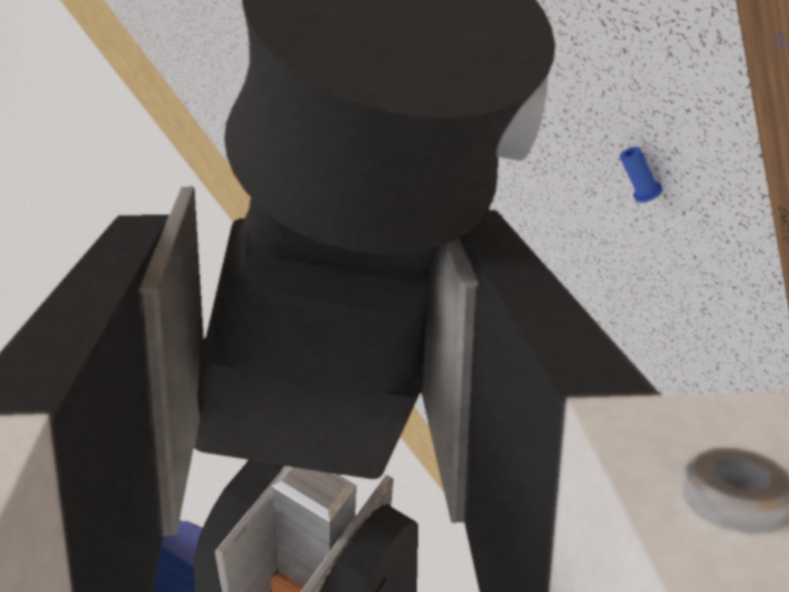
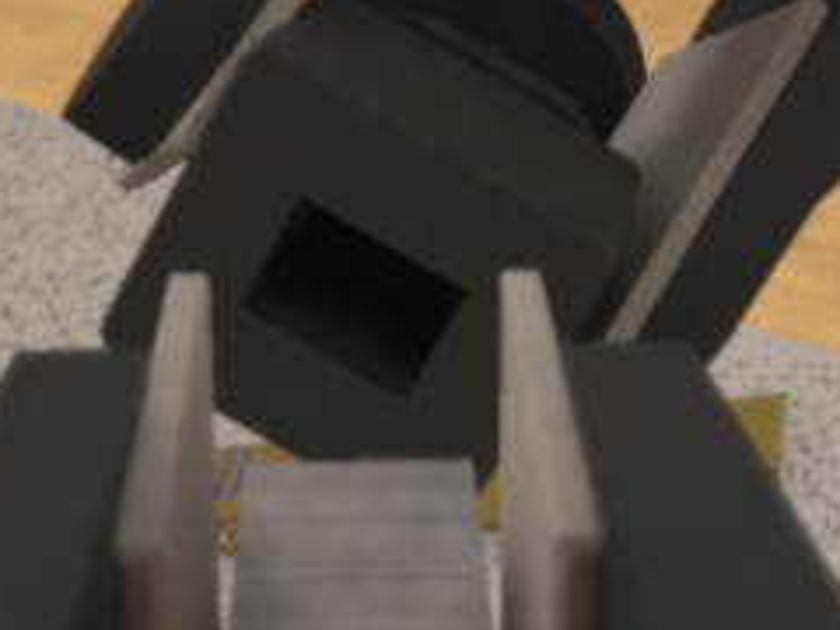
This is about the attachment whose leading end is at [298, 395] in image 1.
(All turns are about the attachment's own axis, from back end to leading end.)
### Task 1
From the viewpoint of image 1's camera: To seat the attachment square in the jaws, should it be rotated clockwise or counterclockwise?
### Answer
Counterclockwise
